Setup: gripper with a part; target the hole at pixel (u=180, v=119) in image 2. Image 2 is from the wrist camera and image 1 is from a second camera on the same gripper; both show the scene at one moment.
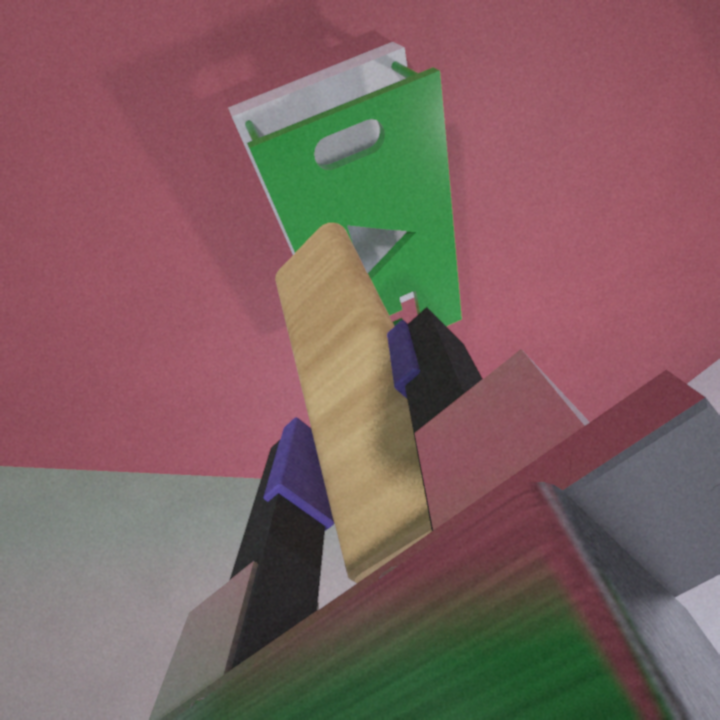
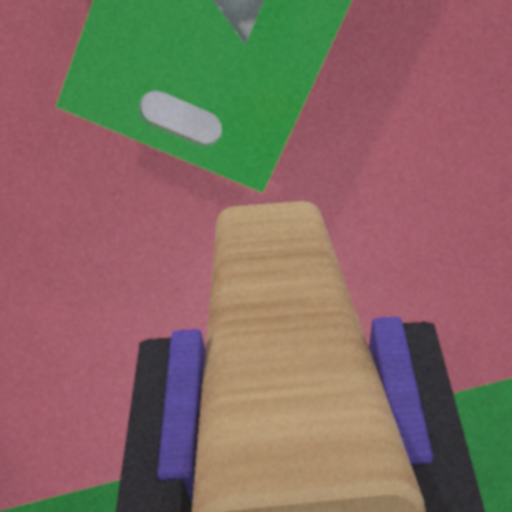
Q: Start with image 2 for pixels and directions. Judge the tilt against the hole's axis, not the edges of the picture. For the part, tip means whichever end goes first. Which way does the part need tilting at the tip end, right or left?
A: Right
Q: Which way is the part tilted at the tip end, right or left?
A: Left
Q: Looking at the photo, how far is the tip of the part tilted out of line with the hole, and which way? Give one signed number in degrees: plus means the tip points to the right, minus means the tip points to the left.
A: -3°
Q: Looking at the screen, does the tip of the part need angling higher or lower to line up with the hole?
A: Lower
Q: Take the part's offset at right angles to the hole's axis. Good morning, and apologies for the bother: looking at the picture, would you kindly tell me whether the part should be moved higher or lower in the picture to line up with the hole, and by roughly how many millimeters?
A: Higher, by 18.0 mm
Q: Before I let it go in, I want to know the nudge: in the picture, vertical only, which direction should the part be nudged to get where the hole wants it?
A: Up
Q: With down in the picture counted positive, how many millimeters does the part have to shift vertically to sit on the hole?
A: -18.0 mm
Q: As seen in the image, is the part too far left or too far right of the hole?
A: Too far right
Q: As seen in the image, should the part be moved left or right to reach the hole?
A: Left
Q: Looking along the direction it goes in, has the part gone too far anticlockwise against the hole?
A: Yes
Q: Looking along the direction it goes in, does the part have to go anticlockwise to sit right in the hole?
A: No
